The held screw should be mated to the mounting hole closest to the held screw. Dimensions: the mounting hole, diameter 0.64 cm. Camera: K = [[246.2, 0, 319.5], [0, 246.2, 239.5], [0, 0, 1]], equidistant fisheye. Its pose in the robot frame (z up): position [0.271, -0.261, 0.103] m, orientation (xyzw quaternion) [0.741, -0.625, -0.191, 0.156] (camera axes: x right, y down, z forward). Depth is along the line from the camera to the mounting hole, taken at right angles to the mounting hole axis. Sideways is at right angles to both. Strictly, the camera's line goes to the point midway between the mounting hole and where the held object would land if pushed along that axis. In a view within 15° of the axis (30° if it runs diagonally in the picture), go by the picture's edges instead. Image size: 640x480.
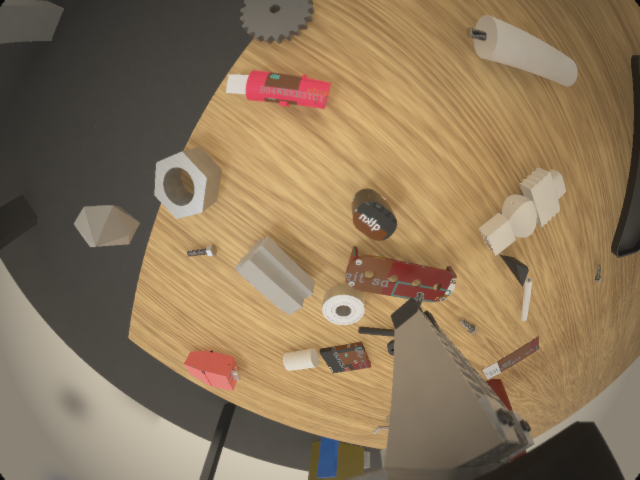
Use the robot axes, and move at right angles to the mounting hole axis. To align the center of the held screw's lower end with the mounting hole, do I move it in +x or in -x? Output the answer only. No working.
-x
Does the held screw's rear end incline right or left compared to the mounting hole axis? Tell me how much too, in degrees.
left, 28.3°
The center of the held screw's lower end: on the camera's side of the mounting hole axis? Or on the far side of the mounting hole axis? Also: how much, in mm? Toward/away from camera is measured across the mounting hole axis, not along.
camera's side, 1.5 mm
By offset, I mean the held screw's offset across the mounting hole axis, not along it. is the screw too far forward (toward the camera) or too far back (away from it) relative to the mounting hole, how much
too far forward, 1.5 mm
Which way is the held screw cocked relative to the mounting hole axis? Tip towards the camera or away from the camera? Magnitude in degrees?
Hard to tell from this view: somewhere between 15.0° towards and 18.0° away. I'd look again from closer, or from another side.
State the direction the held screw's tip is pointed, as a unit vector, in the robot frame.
[0.29, -0.37, -0.88]
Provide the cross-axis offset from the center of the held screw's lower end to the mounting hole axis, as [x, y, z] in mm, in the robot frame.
[-1.2, -0.8, 0.0]
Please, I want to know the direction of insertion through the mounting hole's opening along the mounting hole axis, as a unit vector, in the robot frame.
[0.00, 0.00, -1.00]
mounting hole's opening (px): (416, 284)
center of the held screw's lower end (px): (420, 294)
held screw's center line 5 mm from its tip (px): (418, 300)
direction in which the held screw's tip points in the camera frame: [0.49, -0.60, 0.63]
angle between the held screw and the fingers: 35.5°
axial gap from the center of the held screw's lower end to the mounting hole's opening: 12.0 mm
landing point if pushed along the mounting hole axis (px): (416, 282)
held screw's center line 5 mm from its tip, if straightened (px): (422, 299)
